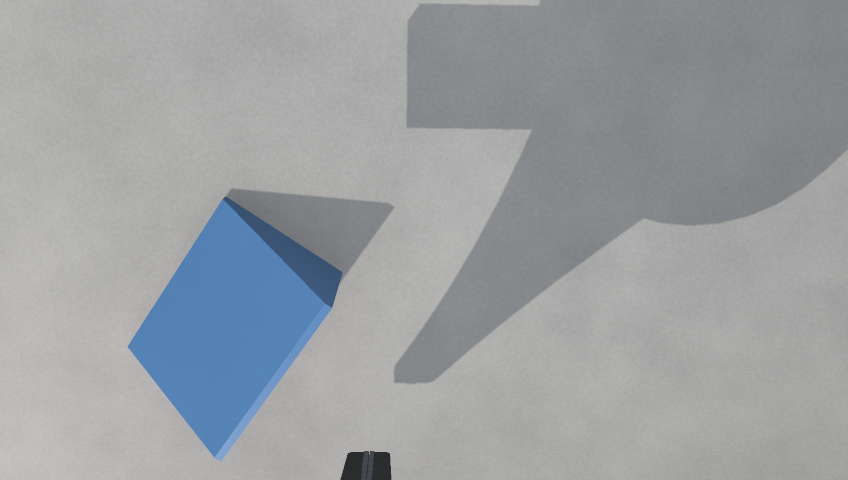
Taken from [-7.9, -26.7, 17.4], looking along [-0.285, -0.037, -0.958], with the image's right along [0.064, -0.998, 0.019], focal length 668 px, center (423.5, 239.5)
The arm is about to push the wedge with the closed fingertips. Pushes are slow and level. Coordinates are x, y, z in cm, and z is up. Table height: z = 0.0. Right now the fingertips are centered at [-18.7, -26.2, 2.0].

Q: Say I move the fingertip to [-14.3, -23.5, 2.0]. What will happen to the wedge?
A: It slides, and turns counterclockwise by about 35° (seen from above).

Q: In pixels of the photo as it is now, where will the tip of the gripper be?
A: [267, 300]

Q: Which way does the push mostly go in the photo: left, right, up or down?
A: up

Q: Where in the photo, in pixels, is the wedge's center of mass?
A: [243, 330]

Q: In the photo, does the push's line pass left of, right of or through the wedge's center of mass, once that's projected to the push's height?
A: Right of it
